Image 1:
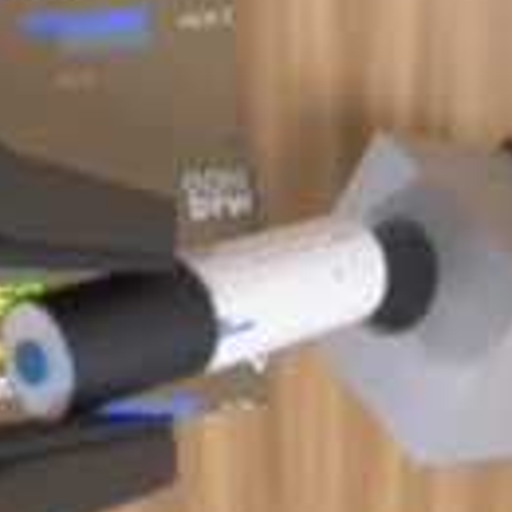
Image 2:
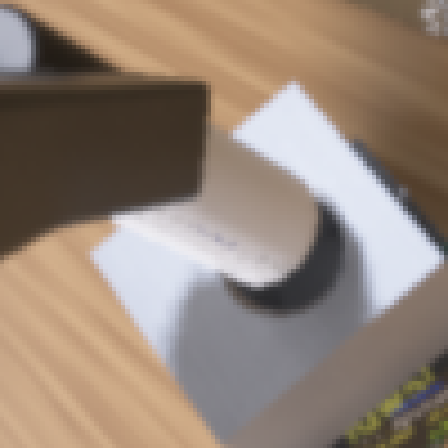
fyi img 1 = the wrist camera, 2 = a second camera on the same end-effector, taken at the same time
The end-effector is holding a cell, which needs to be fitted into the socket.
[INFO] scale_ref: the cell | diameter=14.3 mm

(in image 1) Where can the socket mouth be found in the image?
(389, 274)

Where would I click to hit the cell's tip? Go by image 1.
(345, 266)

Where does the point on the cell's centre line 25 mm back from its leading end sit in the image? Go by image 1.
(208, 308)

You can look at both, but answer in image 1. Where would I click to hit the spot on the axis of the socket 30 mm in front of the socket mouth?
(224, 264)

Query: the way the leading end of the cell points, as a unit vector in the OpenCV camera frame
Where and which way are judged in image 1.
[0.71, -0.22, 0.66]

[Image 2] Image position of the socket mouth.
(282, 247)

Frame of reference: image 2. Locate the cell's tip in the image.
(267, 226)

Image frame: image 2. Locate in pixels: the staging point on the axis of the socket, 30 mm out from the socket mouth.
(194, 175)

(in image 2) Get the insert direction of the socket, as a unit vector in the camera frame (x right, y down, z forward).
[0.36, 0.36, 0.86]

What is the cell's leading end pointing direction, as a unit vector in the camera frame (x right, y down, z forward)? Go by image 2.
[0.57, 0.36, 0.74]

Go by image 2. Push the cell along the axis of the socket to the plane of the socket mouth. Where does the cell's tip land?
(288, 243)

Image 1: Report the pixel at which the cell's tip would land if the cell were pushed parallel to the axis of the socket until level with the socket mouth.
(385, 269)

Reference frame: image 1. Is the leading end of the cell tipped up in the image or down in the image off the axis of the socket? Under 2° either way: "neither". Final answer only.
Up

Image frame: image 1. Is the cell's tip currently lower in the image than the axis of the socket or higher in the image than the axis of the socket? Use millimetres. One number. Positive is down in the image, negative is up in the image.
-1

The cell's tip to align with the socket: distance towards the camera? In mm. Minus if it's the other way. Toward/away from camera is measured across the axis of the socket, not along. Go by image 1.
1

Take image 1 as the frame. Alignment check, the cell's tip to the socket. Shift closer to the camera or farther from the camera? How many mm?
1 mm closer

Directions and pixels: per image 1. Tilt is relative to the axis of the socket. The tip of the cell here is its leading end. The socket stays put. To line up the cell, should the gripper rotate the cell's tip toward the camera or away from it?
Rotate the tip 2° toward the camera.

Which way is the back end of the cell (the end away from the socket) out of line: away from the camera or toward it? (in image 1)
Toward it
